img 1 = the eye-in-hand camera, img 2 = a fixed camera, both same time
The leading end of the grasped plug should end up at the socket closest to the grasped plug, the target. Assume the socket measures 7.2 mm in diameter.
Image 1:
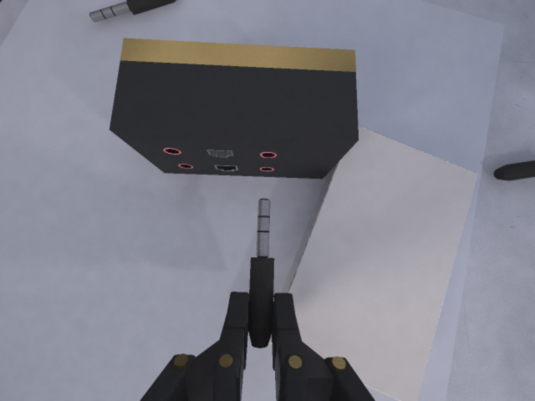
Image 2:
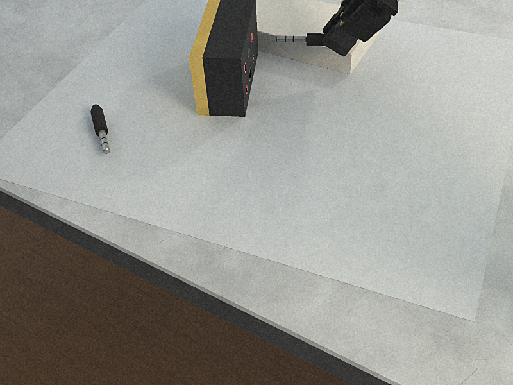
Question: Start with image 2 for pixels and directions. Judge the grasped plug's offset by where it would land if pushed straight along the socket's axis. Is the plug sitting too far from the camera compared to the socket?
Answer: No
